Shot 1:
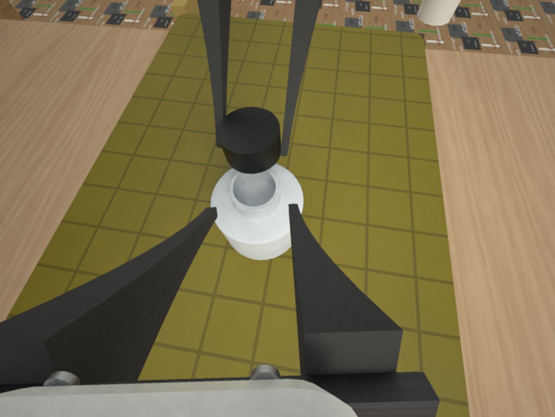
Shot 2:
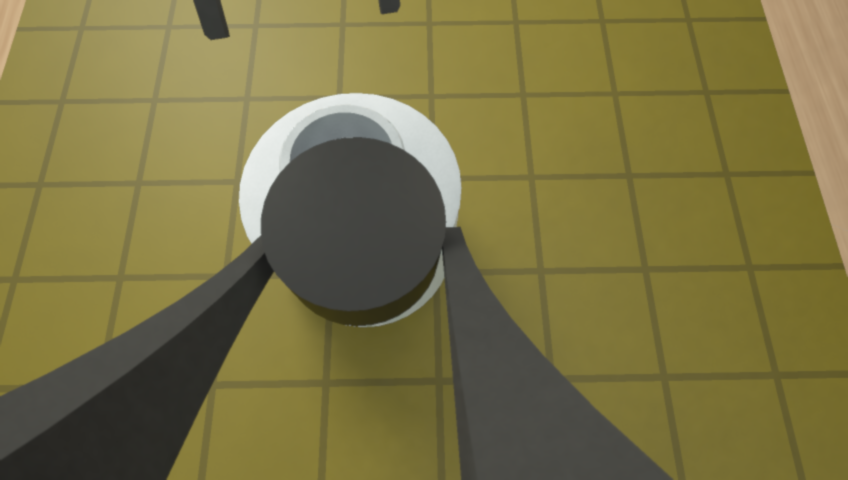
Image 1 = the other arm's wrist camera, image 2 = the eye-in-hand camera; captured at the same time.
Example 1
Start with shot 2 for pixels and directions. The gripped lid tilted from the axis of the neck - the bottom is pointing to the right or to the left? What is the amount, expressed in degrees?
1° left

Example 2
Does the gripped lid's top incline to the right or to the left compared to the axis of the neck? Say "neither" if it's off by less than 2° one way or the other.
neither

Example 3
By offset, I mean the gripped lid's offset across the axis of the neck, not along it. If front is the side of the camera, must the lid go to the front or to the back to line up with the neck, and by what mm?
To the back, 34.7 mm.

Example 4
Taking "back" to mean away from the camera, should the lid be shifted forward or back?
back

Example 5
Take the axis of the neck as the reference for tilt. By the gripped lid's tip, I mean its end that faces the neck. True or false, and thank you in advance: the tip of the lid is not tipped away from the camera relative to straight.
False

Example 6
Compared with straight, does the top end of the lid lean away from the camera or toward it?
toward

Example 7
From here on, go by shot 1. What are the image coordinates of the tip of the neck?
(254, 187)

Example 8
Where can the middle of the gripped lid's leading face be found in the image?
(253, 150)

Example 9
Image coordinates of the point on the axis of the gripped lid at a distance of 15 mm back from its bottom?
(250, 138)

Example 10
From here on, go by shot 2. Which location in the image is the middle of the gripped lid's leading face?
(361, 247)

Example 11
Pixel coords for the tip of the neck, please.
(341, 156)

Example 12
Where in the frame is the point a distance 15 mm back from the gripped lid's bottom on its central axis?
(357, 232)

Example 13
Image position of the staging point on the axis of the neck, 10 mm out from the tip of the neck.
(337, 141)

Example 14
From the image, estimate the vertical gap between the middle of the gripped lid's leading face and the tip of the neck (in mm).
2.6

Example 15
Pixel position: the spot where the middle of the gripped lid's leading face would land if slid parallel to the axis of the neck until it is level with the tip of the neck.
(362, 250)

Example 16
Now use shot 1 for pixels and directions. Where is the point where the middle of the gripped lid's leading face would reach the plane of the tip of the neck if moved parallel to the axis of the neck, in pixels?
(253, 152)
